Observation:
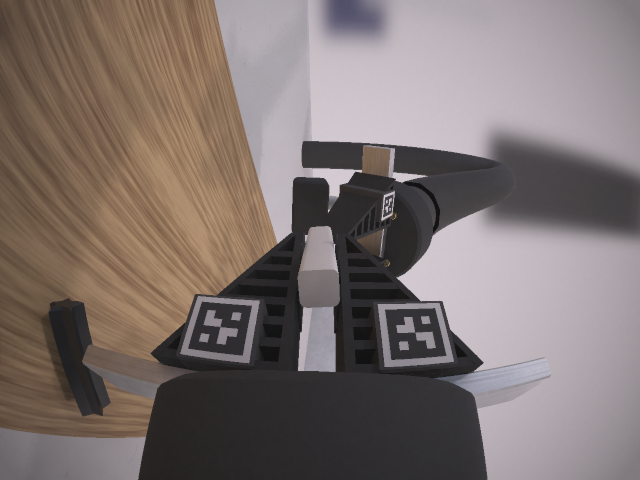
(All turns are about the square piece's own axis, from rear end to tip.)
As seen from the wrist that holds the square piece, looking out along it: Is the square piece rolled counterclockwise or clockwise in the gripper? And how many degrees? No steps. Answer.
counterclockwise, 5°
